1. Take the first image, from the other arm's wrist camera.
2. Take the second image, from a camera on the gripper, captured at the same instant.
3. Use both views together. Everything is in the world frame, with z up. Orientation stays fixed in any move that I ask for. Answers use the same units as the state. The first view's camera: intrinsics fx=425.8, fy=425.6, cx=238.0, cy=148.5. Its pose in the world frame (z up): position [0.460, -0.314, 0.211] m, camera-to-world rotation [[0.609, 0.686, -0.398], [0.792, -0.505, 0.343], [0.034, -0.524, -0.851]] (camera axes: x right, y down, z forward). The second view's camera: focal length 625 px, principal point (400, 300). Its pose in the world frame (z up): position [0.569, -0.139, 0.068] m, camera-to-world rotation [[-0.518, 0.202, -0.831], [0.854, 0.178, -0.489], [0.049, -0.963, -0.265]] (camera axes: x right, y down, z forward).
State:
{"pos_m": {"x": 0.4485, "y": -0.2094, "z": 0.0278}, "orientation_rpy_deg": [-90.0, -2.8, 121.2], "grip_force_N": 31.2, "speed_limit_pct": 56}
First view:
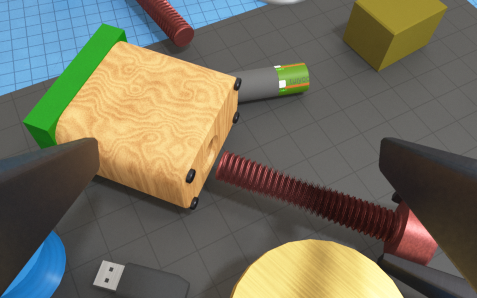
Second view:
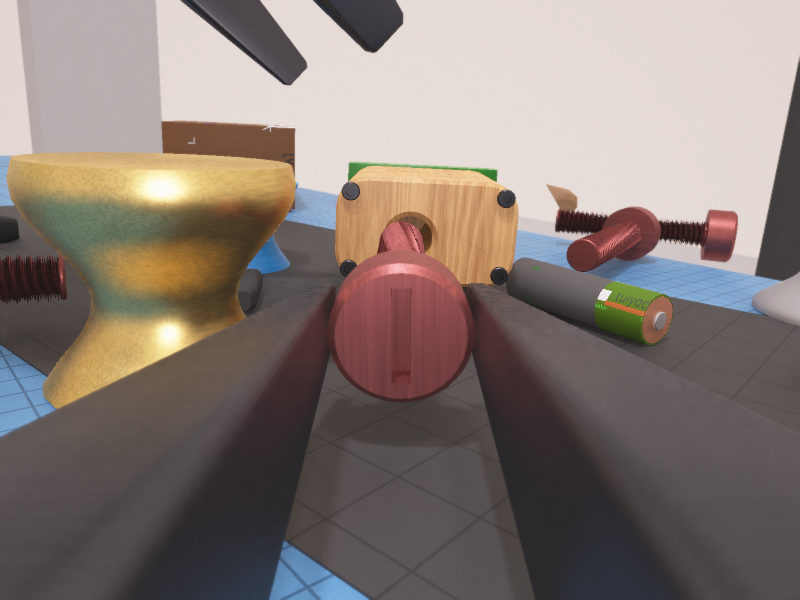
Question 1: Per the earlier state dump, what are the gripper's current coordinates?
{"x": 0.4485, "y": -0.2094, "z": 0.0278}
